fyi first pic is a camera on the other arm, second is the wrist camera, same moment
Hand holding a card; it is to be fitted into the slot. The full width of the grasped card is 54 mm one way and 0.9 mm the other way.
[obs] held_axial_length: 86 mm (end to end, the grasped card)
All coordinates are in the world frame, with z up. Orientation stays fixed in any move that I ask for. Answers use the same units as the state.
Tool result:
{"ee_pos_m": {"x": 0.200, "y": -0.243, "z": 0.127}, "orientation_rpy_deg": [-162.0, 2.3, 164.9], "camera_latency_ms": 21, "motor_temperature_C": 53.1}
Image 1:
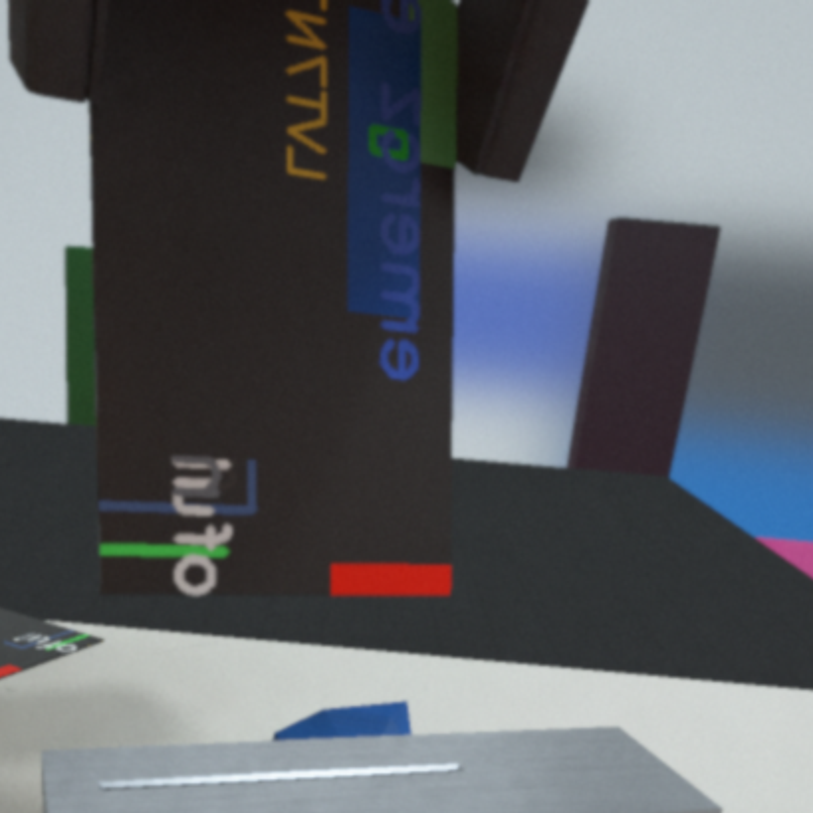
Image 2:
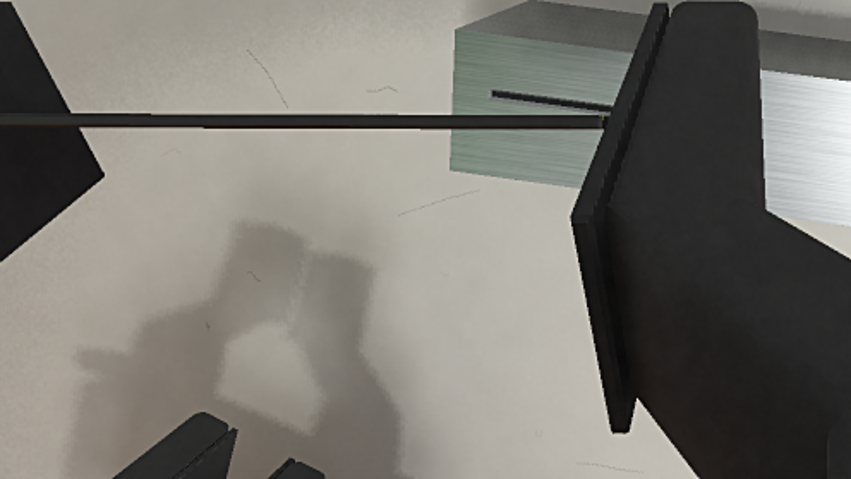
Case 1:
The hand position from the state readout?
{"x": 0.200, "y": -0.243, "z": 0.127}
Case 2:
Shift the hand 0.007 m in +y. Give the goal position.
{"x": 0.200, "y": -0.236, "z": 0.127}
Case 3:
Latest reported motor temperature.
53.1 C
